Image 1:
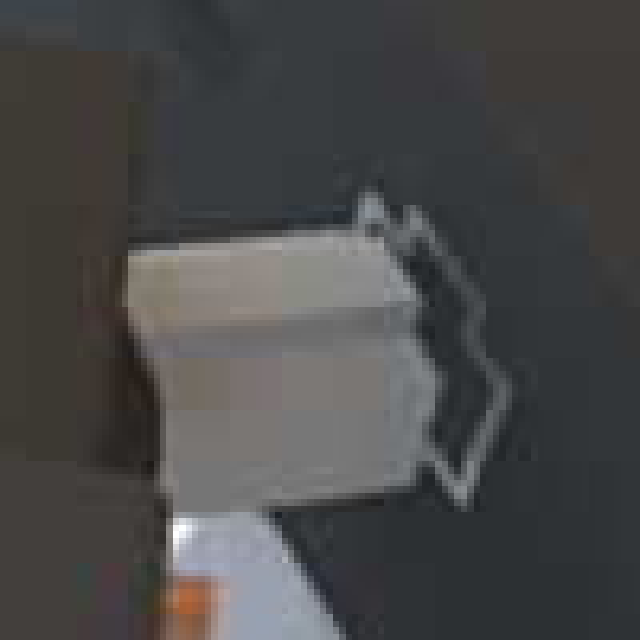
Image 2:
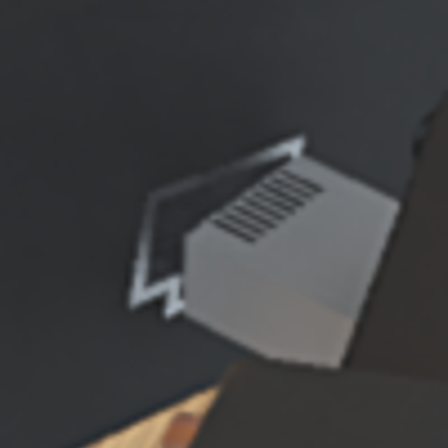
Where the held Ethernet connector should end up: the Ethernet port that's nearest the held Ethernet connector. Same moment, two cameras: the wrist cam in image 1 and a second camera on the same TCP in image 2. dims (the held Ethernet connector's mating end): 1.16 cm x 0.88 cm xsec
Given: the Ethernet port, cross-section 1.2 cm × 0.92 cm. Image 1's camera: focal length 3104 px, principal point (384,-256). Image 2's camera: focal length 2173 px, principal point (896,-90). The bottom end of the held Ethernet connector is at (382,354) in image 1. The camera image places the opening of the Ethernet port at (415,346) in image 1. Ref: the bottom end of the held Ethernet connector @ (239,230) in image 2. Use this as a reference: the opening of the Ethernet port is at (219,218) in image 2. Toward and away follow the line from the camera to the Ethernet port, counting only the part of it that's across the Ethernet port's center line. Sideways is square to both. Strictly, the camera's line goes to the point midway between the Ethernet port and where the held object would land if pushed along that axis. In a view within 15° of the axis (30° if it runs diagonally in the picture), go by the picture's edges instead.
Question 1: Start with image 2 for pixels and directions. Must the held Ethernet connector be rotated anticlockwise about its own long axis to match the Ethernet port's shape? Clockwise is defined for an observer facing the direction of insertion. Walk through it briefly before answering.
Across its leading end, its midline runs from (181,273) to (293,190)
Matched to the Ethernet port, that would run from (182,263) to (292,200)
So it's rolled about 8° anticlockwise
Final answer: no
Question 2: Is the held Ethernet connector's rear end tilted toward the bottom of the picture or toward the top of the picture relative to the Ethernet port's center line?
up
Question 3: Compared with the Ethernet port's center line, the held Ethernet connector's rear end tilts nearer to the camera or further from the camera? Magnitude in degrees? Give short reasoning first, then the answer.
If it were straight, the held Ethernet connector would be seen about 55° from end-on
It's seen about 62° from end-on
Its rear end leans 62 - 55 = 7° further from the camera, so its leading end points nearer to the camera
Final answer: further, 7°
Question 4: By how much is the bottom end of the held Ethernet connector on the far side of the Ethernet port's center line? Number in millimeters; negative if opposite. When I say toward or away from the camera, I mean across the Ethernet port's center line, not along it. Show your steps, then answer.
Image 2: leading end at (239,230), Ethernet port at (219,218)
Image 1: leading end at (382,354), Ethernet port at (415,346)
Let g be the gap along the axis, d the offset away from image 2's camera, and s the offset downward in image 2
s ≈ -0.1 mm
In image 2 it looks 1.6 mm out along the axis: 0.81 g + 0.58 d = 1.6
In image 1 it looks -0.1 mm across the axis (down is positive): -0.99 d + 0.1 s = -0.1
Solving: g = 1.9 mm, d = 0.1 mm
Final answer: 0.1
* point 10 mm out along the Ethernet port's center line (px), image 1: (243,395)
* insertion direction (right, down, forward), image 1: [0.83, -0.13, 0.54]
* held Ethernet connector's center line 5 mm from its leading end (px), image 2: (298,260)
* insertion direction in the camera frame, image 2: [-0.82, -0.39, 0.42]
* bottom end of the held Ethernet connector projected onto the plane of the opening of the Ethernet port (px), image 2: (220,218)
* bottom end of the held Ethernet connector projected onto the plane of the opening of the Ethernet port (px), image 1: (414,345)
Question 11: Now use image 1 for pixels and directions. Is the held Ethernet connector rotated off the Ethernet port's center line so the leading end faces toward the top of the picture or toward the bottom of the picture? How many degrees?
down, 7°
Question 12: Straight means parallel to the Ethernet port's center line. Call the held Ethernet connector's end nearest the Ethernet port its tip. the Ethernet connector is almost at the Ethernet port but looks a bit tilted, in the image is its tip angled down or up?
its tip is angled down.
